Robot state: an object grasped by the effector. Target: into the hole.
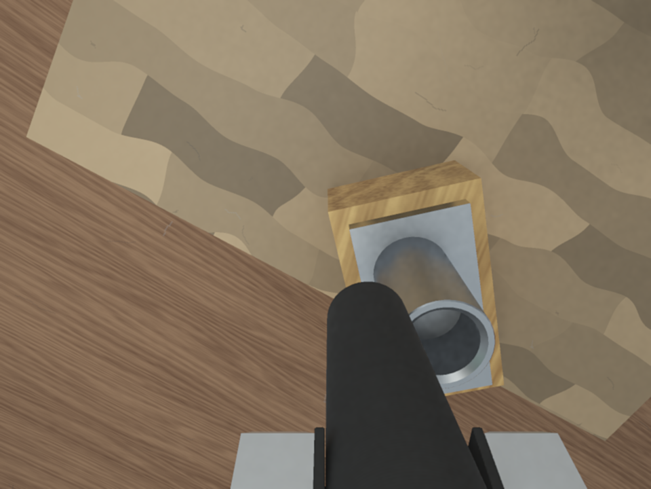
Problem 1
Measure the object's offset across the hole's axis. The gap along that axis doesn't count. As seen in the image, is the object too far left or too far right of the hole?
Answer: Too far left
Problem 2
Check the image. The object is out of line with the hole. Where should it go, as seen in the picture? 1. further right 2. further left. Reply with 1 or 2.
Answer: 1
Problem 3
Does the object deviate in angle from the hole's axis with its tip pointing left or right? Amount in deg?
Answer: Left, 2°
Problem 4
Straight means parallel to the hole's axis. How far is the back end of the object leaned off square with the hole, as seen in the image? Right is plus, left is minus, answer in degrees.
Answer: 2°
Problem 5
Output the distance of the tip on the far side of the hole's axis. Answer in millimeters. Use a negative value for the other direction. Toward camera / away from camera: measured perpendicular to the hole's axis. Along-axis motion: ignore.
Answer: -20.6
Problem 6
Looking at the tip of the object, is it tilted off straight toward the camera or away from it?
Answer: Away
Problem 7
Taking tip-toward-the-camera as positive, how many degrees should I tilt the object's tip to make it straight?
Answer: 7 degrees
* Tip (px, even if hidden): (366, 317)
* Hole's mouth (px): (443, 346)
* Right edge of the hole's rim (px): (481, 336)
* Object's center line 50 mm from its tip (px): (385, 410)
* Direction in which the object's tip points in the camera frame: [0.01, -0.23, 0.97]
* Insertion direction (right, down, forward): [0.00, -0.35, 0.94]
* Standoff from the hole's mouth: 3.1 mm
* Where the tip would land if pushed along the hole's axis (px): (365, 312)
